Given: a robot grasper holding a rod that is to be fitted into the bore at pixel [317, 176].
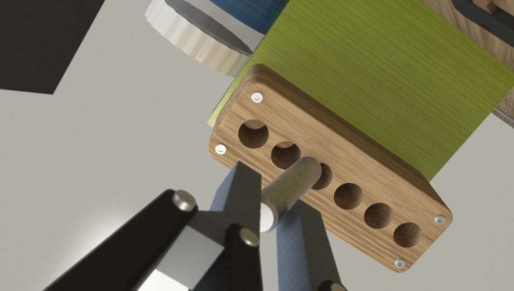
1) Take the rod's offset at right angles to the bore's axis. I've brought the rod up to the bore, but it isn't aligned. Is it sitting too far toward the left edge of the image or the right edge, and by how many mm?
The left edge, 2.8 mm

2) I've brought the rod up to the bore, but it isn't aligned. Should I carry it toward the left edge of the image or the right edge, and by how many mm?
The right edge, 2.8 mm

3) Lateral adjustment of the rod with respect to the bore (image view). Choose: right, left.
Right

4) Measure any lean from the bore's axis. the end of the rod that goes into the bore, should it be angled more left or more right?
left

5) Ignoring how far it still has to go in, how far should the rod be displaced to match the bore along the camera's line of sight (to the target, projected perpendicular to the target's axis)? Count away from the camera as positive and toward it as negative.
+4.8 mm

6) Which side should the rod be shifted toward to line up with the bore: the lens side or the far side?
the far side

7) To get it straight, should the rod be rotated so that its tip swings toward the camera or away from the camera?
Toward the camera

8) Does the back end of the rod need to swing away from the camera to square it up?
Yes
